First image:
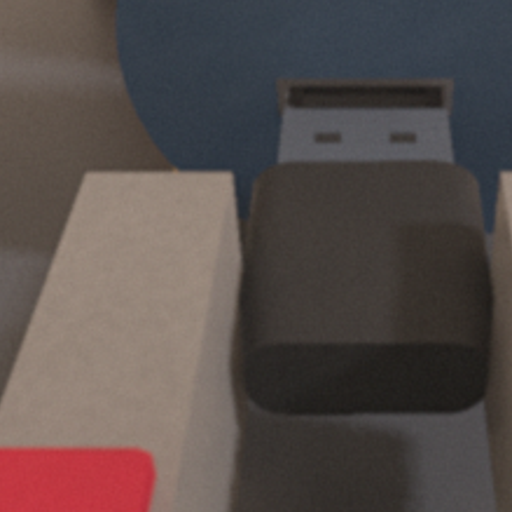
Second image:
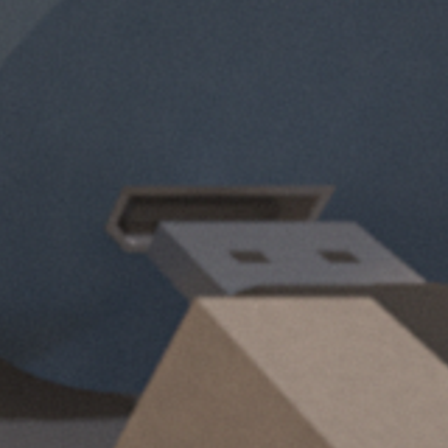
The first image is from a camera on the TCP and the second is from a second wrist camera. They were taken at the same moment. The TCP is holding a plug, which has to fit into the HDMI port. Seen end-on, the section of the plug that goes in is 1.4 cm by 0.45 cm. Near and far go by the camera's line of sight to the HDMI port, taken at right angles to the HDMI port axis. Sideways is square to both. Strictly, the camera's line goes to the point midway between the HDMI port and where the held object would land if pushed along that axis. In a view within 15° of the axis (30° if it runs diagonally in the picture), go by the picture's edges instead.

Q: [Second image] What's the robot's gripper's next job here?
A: It's lined up and straight, so push it straight in.
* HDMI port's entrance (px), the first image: (365, 106)
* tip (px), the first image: (365, 128)
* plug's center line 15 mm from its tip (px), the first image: (366, 250)
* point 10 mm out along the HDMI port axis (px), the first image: (365, 178)
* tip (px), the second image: (241, 245)
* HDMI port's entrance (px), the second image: (212, 219)
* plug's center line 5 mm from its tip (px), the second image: (286, 289)
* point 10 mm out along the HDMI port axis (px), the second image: (299, 305)
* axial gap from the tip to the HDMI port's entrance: 3.4 mm
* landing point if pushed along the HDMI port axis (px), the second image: (213, 218)
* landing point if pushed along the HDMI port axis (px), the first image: (365, 105)
